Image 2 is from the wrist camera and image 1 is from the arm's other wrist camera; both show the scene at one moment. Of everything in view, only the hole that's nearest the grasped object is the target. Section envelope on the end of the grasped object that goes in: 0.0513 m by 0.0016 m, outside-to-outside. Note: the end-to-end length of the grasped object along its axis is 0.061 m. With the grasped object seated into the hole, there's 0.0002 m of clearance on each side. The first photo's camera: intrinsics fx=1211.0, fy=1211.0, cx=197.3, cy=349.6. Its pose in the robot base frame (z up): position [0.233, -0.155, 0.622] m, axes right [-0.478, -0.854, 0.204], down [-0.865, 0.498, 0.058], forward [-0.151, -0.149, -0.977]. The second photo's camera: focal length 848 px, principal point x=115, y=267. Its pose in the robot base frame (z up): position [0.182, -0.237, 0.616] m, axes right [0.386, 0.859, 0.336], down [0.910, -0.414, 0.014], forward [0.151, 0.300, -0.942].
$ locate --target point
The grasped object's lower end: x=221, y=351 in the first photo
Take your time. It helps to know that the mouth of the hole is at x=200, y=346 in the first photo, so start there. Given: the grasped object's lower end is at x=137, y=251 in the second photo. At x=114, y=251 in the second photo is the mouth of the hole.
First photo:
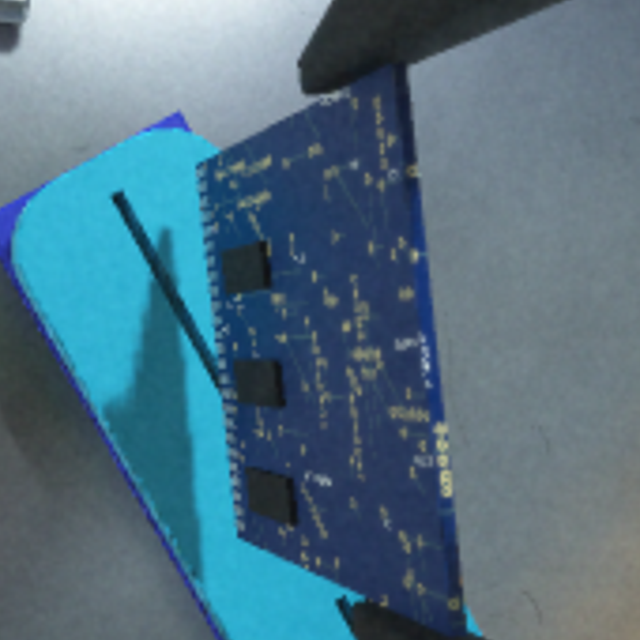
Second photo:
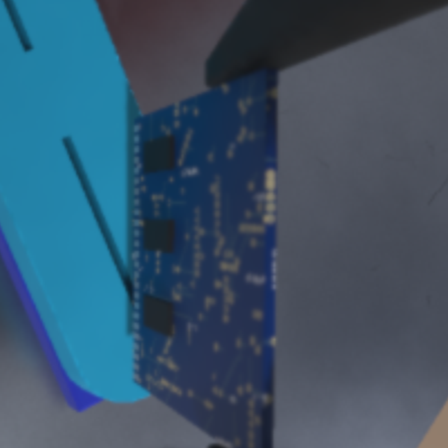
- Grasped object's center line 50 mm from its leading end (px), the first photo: x=377, y=351
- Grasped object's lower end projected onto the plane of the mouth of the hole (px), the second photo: x=114, y=251
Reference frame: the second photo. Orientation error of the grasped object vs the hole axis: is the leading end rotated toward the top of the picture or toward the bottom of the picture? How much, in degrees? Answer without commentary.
Up, 3°
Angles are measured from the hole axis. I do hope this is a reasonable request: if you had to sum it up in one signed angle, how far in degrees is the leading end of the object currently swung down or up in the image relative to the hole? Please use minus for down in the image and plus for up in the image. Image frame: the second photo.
+3°
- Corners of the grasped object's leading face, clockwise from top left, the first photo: x=195, y=169, x=206, y=168, x=247, y=531, x=236, y=533
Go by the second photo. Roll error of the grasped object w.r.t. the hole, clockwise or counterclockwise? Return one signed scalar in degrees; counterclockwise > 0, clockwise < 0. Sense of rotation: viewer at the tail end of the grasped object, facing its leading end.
-23
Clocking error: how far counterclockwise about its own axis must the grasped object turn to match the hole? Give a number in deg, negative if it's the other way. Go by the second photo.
23
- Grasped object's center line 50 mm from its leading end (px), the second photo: x=236, y=268
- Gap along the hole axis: 13.7 mm
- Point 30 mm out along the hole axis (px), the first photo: x=250, y=360
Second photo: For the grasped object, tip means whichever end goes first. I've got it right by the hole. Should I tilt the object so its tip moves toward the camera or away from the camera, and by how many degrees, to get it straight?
Tip toward the camera, 5°
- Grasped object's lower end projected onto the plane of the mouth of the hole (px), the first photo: x=200, y=346
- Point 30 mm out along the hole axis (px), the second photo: x=170, y=250
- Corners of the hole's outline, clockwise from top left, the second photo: x=62, y=139, x=70, y=136, x=163, y=357, x=156, y=361
